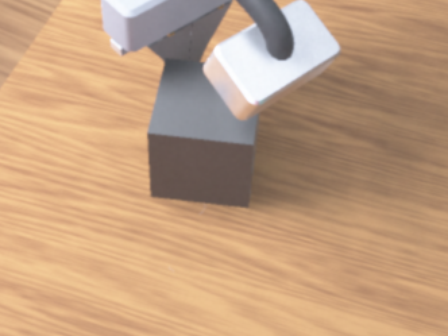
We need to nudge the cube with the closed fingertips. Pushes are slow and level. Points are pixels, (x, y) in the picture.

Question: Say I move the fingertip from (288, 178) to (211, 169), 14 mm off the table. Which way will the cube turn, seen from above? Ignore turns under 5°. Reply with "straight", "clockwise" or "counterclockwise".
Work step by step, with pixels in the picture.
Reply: In the picture, it goes mostly left.
The center of mass is at (206, 132). Projected to the push's height, it's at (206, 147).
The push's line passes below the center of mass.
Pushing left, below the center of mass, turns it clockwise.
Answer: clockwise
